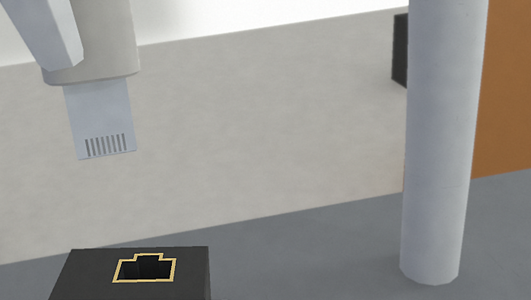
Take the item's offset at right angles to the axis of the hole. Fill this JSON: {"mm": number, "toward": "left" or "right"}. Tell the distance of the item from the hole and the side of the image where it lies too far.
{"mm": 4.5, "toward": "left"}
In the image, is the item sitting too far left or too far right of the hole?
Left
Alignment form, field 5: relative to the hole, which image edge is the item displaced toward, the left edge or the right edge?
Left edge
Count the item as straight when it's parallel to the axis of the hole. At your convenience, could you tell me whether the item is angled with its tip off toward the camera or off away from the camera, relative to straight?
Toward
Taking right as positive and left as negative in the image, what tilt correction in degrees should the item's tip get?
-2°
